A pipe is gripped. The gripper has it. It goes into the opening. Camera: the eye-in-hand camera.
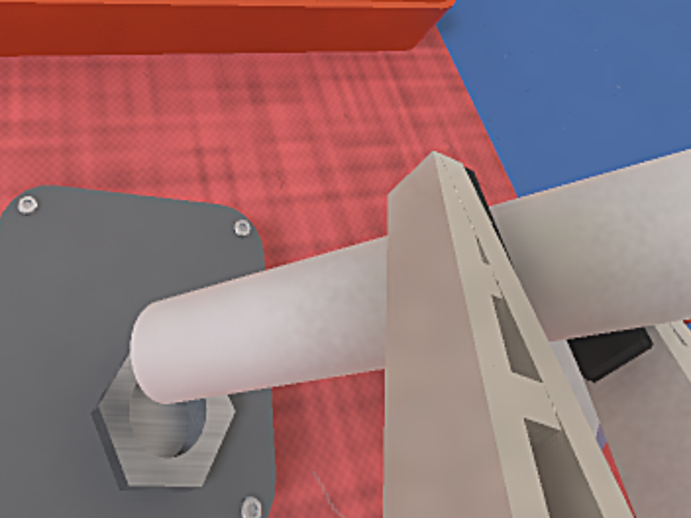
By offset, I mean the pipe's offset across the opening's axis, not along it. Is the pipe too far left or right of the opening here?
left
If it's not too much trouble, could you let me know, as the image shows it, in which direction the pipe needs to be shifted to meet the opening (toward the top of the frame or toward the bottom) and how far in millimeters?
Toward the bottom of the frame, 3.9 mm
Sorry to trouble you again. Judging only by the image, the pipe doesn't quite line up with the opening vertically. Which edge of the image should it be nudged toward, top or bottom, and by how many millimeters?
Bottom, 3.9 mm
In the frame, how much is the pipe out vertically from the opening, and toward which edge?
3.9 mm, toward the top edge
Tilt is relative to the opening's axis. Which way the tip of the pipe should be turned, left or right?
It should be turned to the right.
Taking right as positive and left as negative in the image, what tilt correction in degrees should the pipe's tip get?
28.3°
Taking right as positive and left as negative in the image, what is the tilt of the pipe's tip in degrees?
-28.3°
